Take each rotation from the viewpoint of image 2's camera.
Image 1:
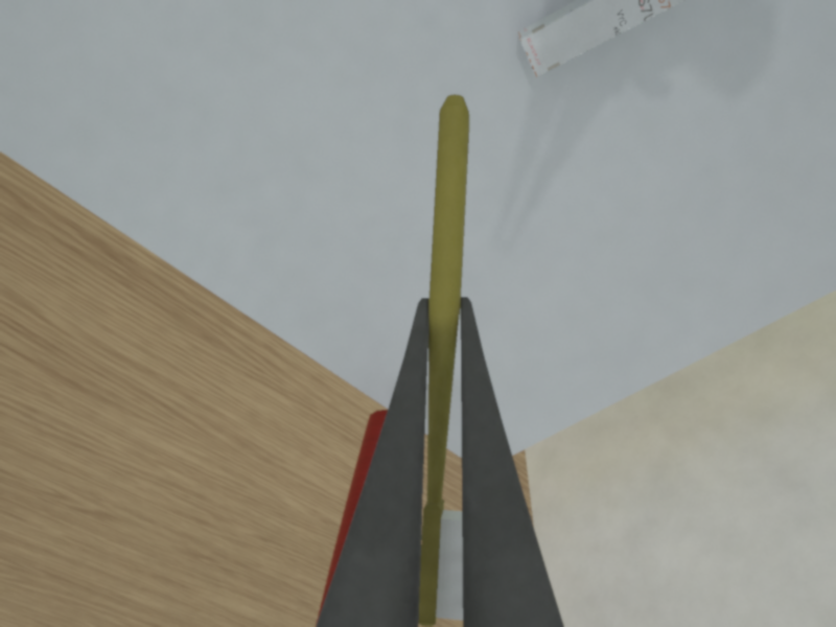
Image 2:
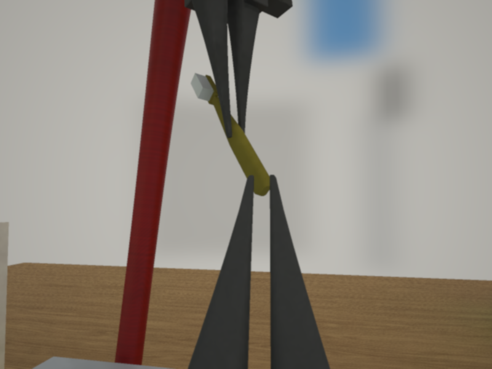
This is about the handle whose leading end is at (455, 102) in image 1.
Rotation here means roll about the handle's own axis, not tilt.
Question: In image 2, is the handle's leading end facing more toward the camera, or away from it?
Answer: Toward

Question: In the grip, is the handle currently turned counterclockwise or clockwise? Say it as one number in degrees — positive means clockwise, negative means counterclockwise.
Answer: 1.0

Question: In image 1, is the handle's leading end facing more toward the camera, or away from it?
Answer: Away
